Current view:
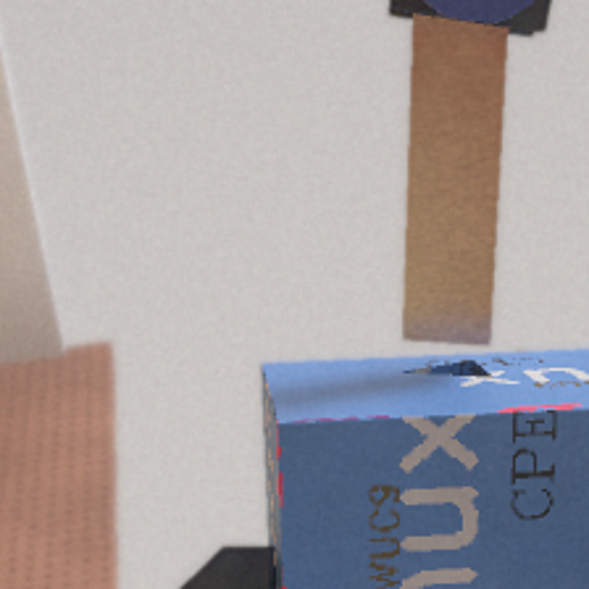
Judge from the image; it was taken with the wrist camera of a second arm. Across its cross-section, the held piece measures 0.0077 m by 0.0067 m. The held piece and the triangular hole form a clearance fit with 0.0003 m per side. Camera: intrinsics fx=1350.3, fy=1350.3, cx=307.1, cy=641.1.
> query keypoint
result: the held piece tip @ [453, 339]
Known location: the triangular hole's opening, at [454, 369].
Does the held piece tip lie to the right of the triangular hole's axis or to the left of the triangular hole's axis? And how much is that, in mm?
Left, 0.2 mm
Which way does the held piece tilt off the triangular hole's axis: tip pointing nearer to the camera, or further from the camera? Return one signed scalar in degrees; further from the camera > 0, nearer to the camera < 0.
0
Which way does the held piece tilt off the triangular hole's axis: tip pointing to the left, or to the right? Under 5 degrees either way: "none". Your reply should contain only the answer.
none
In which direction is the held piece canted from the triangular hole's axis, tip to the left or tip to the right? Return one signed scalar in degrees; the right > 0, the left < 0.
-2
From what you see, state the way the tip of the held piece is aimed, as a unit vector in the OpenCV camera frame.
[-0.01, 0.93, 0.36]
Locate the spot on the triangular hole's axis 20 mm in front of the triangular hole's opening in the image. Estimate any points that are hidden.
[457, 121]
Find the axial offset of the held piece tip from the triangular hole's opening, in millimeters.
2.6 mm
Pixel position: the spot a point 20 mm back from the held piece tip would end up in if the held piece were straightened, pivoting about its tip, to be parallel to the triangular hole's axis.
[455, 85]
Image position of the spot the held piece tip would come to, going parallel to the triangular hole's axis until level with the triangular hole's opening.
[452, 371]
